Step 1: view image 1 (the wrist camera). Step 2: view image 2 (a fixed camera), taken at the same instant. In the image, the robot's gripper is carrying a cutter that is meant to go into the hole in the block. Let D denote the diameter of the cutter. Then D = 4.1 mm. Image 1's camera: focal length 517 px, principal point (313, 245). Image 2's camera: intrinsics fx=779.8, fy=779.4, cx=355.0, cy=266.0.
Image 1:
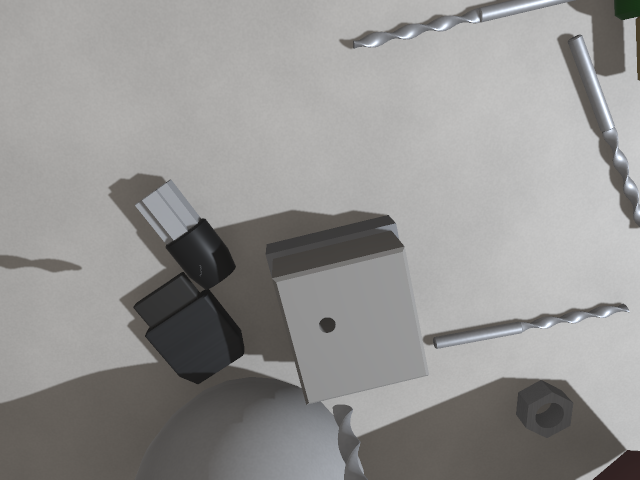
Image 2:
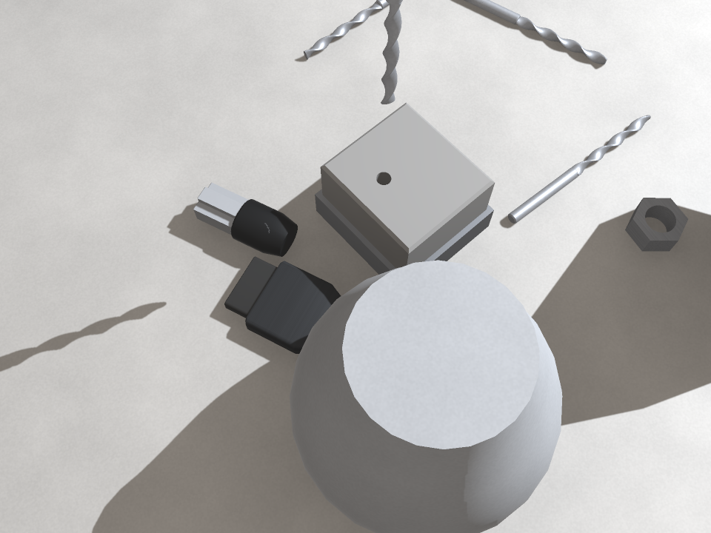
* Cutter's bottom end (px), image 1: (342, 408)
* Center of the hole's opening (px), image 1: (327, 325)
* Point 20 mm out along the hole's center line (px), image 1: (334, 360)
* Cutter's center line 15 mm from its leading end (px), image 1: (352, 458)
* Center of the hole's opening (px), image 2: (383, 178)
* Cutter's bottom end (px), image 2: (388, 101)
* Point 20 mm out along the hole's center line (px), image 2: (386, 142)
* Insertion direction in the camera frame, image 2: [0.00, 0.41, 0.91]
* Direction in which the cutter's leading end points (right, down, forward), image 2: [0.00, 0.41, 0.91]
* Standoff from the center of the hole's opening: 39.8 mm
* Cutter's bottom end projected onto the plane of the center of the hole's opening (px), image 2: (382, 178)
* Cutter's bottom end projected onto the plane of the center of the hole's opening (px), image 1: (326, 325)

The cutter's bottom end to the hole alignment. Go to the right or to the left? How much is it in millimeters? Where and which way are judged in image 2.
Right, 0.2 mm

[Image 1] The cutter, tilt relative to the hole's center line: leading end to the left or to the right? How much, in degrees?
Right, 0.2 degrees
